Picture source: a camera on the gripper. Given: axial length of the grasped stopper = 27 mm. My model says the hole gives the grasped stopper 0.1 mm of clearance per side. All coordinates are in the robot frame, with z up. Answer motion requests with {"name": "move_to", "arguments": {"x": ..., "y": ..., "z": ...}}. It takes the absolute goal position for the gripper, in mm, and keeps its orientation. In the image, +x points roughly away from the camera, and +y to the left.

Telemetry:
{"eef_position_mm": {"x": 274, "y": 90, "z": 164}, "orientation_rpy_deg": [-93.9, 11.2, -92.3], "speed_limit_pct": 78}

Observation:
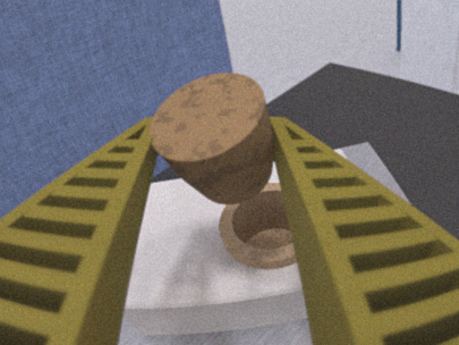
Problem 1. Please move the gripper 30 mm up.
{"name": "move_to", "arguments": {"x": 274, "y": 90, "z": 194}}
